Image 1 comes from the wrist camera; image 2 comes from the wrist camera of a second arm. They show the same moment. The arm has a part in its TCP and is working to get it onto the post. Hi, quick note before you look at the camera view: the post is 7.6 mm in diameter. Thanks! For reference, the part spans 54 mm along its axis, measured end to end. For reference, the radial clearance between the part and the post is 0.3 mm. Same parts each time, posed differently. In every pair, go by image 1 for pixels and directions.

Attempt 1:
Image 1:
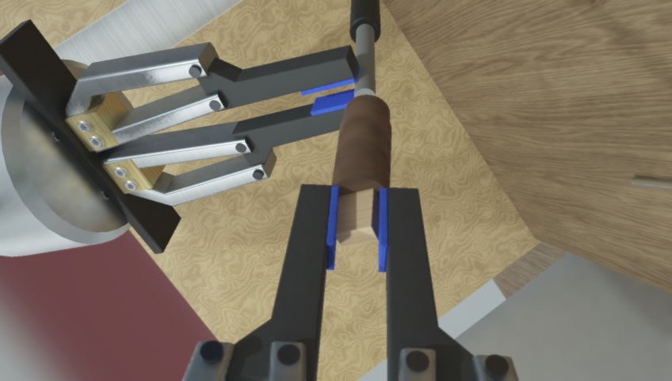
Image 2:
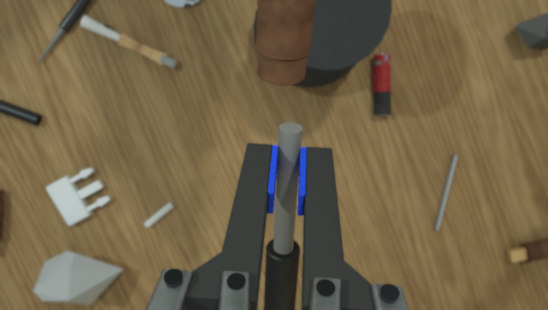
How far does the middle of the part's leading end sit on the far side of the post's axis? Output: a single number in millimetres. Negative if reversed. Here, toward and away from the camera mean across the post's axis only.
-4.6
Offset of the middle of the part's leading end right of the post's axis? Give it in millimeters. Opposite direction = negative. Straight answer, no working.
0.7
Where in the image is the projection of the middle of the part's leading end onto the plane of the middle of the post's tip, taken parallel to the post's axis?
[367, 86]
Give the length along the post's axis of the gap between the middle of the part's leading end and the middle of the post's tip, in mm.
17.3

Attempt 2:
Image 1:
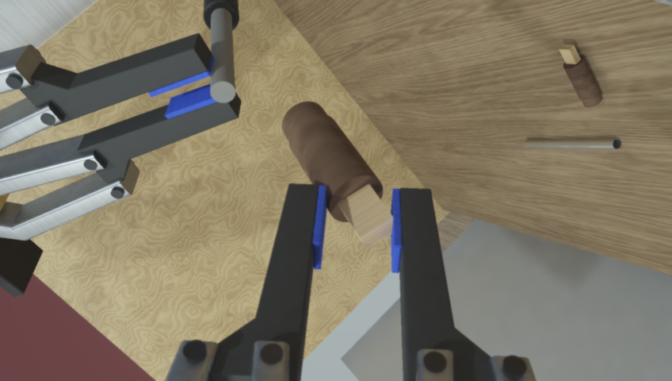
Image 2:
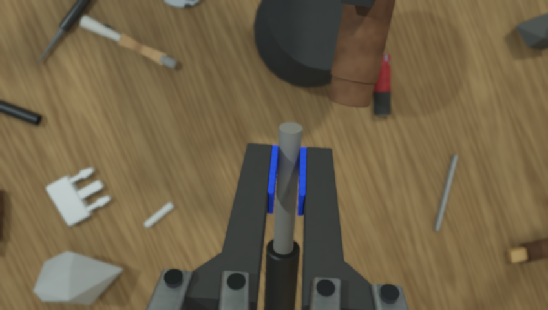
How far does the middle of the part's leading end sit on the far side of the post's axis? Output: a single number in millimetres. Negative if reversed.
12.1
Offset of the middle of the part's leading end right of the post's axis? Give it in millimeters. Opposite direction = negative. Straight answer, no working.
23.7
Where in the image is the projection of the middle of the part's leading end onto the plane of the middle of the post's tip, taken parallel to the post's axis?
[302, 117]
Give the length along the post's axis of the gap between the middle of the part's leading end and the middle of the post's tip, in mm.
1.9

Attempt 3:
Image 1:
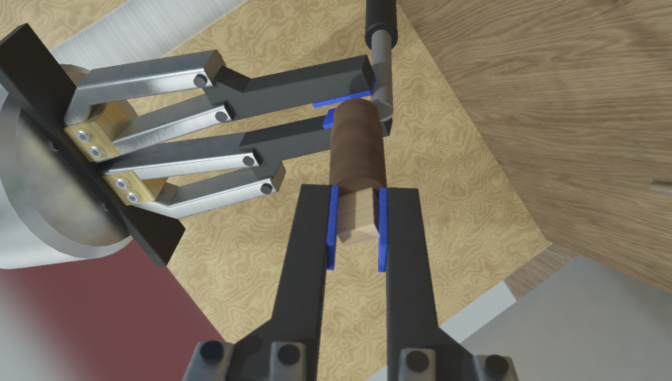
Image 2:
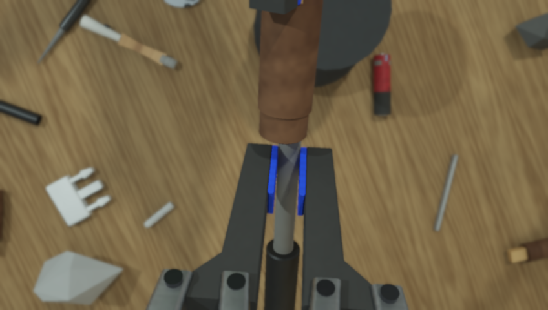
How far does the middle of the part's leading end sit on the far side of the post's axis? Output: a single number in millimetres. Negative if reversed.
0.7
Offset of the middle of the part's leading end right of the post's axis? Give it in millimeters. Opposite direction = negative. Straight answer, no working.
-8.2
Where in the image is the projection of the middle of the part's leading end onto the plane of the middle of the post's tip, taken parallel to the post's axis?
[356, 113]
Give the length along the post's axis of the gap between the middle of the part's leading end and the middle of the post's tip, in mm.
2.3

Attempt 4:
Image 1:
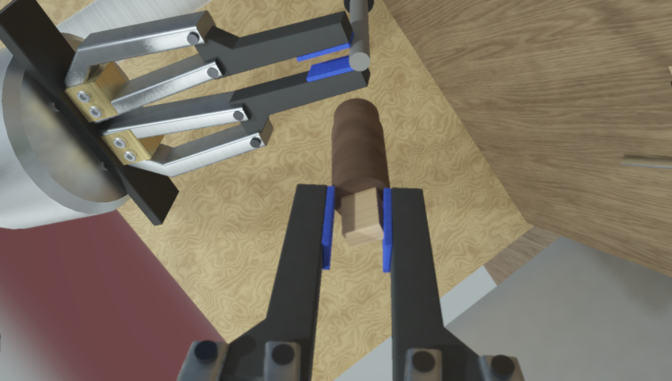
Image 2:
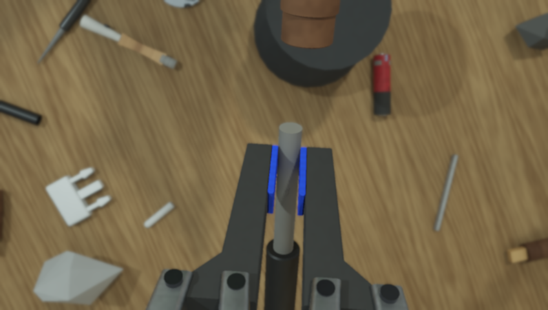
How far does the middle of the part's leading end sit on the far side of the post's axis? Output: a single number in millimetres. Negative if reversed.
3.7
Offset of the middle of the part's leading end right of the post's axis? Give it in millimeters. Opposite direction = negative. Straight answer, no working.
-1.3
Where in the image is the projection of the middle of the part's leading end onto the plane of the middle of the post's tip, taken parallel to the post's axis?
[356, 71]
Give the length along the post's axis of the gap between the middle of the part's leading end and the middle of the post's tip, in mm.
30.1

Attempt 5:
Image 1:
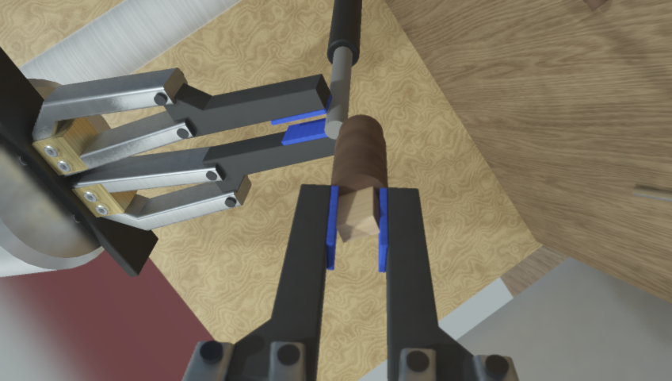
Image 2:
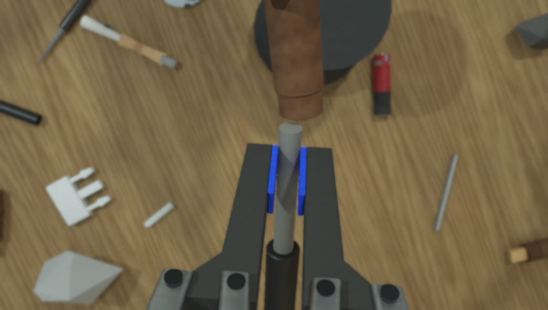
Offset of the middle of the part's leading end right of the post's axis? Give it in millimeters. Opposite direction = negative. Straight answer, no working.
8.5
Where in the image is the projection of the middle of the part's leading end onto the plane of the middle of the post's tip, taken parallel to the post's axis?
[361, 131]
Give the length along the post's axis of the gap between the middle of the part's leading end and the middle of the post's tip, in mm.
2.0
